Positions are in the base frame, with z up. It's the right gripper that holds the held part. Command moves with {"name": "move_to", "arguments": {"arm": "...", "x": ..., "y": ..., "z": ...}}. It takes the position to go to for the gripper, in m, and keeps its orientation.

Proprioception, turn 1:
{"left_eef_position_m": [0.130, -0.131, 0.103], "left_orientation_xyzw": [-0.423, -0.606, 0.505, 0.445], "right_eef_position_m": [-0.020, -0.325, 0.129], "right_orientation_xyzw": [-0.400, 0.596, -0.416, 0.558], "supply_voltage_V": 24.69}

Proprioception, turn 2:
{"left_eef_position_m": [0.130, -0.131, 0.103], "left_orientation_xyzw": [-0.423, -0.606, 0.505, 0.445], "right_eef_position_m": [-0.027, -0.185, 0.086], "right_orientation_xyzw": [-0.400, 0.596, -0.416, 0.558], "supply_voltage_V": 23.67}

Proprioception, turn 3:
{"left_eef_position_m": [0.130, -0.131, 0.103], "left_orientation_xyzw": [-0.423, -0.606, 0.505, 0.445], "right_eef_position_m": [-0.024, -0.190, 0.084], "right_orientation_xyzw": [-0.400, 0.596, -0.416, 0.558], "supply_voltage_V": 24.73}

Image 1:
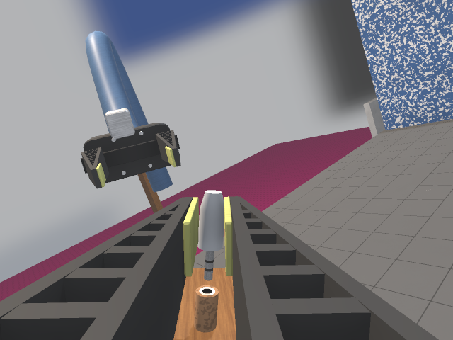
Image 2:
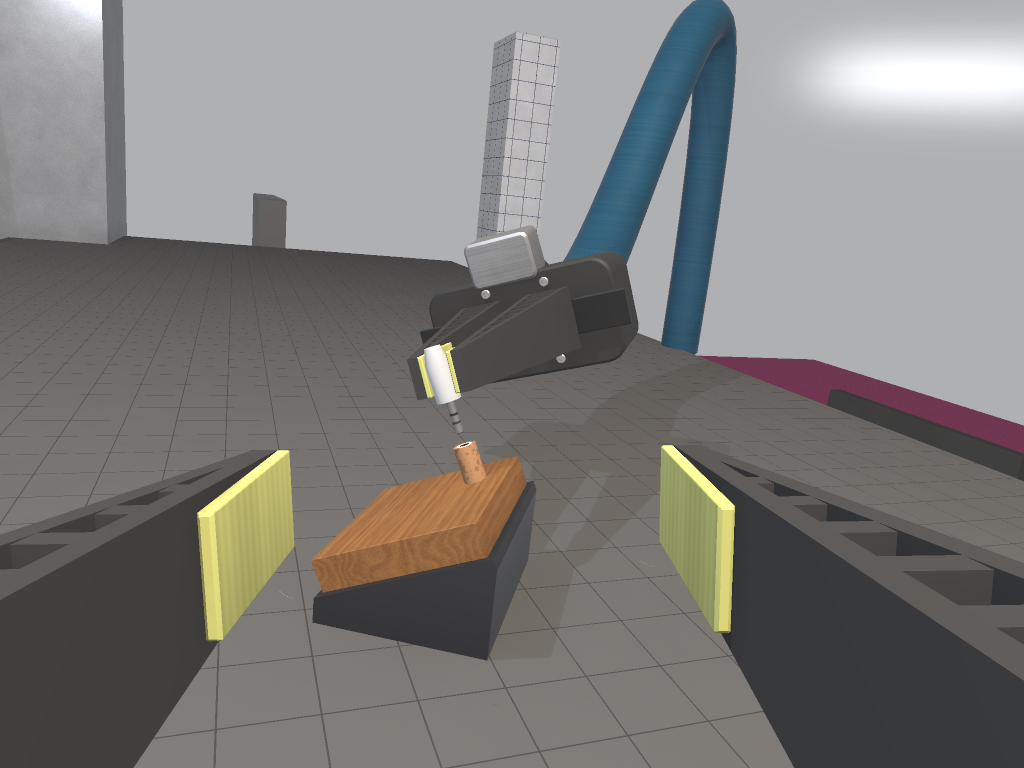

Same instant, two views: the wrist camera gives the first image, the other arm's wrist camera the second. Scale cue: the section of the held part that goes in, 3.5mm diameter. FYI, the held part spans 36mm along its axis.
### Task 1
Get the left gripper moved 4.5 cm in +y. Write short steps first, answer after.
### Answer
Now at [0.130, -0.131, 0.103]
Move by [0.000, 0.045, 0.000]
x: 0.130 + 0.000 = 0.130
y: -0.131 + 0.045 = -0.086
z: 0.103 + 0.000 = 0.103
=> {"name": "move_to", "arguments": {"arm": "left", "x": 0.130, "y": -0.086, "z": 0.103}}

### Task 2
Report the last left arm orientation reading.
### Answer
[-0.423, -0.606, 0.505, 0.445]
